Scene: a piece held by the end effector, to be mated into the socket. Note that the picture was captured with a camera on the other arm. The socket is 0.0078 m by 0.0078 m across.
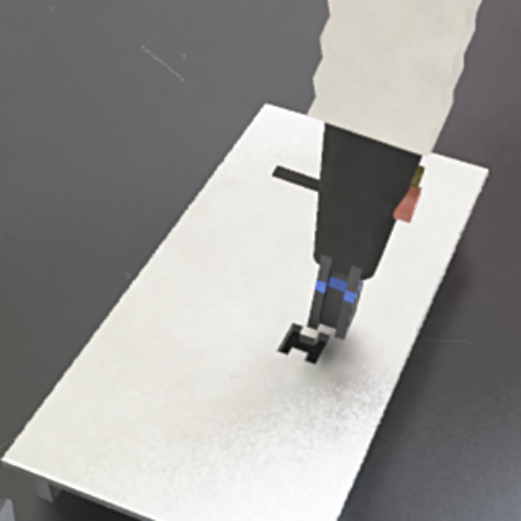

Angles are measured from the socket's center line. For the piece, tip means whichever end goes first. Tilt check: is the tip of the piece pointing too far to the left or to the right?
left
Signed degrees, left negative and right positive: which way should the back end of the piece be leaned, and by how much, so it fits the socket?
-5°
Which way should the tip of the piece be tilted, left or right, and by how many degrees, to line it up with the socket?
Right, 5 degrees
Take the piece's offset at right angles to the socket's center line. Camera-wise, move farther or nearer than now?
Nearer
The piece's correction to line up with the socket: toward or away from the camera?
Toward
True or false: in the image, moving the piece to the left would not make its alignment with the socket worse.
True
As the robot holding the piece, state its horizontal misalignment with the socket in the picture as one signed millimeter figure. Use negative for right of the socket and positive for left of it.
-4.7 mm
